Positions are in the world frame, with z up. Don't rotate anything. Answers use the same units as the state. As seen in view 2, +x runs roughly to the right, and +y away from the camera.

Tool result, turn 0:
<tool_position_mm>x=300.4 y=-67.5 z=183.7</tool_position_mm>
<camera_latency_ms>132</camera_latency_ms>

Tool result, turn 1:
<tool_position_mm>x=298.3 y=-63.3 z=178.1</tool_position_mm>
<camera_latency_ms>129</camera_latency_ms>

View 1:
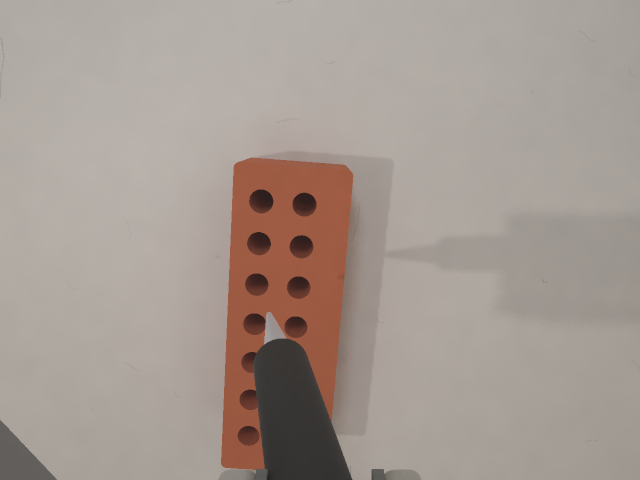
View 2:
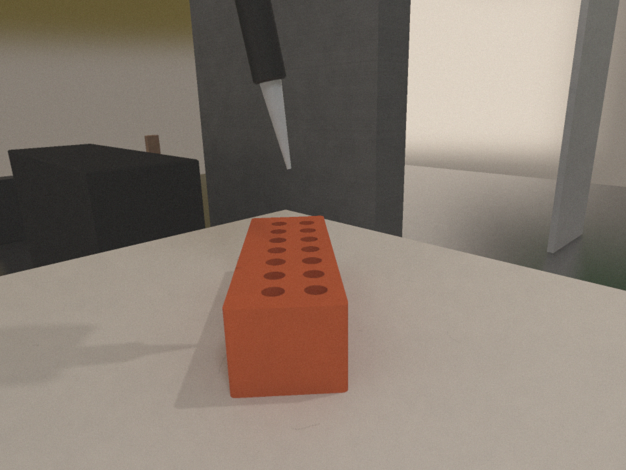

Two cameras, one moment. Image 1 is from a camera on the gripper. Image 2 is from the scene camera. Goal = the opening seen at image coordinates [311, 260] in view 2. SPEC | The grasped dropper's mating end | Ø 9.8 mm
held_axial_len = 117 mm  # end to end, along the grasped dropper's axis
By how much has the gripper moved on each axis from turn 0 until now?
x=-2.1 y=4.2 z=-5.6
